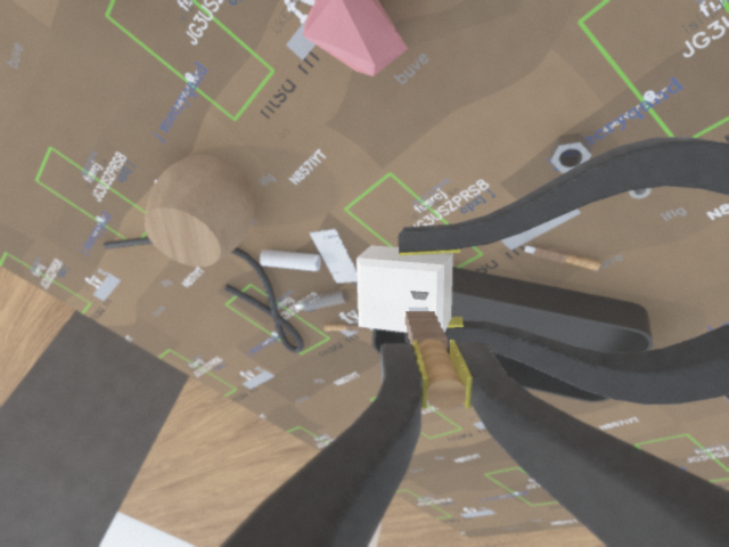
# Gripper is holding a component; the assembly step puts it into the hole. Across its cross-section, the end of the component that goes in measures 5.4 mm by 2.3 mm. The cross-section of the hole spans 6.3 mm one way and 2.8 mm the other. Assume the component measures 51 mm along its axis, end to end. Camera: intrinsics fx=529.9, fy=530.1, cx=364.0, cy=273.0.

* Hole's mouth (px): [419, 295]
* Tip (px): [417, 310]
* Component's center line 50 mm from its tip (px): [445, 391]
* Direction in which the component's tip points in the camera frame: [-0.01, -0.24, 0.97]
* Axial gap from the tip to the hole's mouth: 14 mm
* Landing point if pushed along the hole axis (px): [429, 292]
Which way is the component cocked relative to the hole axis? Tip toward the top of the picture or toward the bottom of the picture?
Down
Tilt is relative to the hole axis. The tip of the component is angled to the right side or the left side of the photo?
It is angled to the left side.
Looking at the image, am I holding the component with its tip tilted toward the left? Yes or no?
Yes
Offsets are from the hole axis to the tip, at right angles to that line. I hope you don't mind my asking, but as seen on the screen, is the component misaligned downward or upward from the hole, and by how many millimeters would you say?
Upward, 1 mm
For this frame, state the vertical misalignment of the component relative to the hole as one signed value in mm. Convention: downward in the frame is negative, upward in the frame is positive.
+1 mm
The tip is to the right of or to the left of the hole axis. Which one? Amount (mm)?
Right, 3 mm
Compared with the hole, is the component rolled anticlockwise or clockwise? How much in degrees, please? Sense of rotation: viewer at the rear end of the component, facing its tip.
0°
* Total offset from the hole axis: 3 mm
